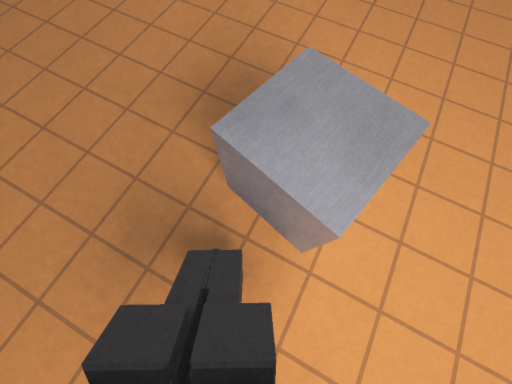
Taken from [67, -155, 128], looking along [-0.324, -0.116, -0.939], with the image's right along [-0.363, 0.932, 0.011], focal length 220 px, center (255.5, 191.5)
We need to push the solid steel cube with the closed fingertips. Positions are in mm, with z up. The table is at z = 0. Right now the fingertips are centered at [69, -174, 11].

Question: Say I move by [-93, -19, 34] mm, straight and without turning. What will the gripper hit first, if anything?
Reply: The solid steel cube

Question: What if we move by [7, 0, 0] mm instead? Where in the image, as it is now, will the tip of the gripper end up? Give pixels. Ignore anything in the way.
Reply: [210, 277]

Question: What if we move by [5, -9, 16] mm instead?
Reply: [187, 264]
